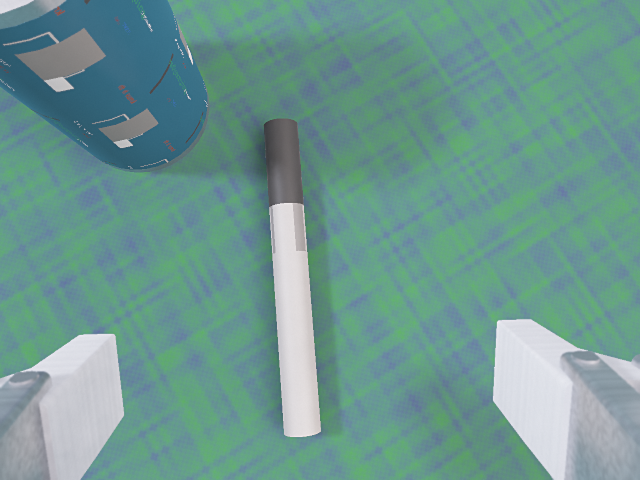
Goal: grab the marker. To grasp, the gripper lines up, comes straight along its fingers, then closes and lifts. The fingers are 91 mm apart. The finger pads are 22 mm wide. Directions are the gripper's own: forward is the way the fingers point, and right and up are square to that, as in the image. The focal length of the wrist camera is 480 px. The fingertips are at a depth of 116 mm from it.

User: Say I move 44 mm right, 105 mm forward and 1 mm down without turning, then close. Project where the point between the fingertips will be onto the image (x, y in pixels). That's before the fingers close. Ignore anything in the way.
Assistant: (402, 263)

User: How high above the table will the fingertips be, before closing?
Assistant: 7 mm

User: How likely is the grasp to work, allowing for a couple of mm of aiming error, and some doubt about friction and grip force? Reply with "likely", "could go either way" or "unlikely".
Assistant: unlikely

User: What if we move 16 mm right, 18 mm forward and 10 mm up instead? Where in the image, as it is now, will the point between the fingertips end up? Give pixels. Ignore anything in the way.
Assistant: (364, 304)

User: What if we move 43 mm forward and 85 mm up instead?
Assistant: (299, 35)

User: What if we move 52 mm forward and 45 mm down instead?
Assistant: (310, 417)

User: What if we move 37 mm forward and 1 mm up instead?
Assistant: (307, 312)

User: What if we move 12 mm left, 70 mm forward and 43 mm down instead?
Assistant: (279, 388)

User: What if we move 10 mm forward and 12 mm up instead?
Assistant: (307, 309)
